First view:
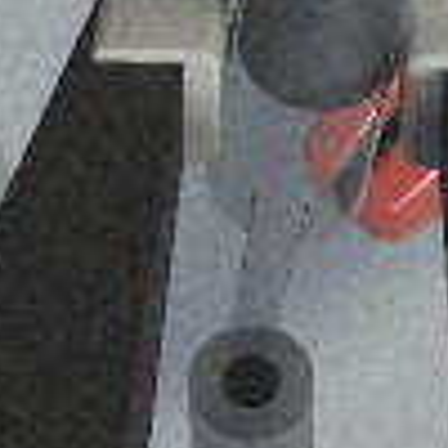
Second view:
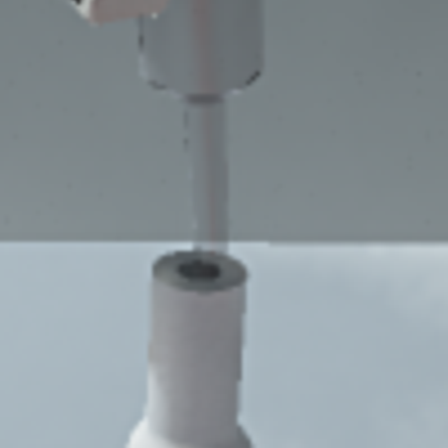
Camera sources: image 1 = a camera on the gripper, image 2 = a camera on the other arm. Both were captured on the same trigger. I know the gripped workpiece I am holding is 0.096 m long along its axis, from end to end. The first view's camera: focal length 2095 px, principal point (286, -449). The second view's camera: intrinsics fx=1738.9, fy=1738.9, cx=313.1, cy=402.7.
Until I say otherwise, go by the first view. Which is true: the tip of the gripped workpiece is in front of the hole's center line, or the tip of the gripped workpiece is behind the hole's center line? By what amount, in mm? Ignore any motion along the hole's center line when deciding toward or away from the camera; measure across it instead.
1.9 mm behind
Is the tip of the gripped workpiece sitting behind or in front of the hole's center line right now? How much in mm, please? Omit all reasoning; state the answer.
1.9 mm behind
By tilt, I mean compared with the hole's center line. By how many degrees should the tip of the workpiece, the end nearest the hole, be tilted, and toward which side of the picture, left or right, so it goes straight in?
7° to the right
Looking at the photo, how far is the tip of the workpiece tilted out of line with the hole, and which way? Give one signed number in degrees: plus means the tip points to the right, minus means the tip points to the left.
-7°
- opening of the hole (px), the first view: (251, 381)
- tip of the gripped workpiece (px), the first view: (252, 336)
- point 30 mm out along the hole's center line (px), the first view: (249, 142)
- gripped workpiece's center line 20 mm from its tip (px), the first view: (285, 179)
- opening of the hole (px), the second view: (199, 270)
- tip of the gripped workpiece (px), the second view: (212, 250)
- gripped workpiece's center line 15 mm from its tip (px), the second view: (205, 118)
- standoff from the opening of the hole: 3.2 mm
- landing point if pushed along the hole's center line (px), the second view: (210, 277)
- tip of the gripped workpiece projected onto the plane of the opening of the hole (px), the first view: (252, 359)
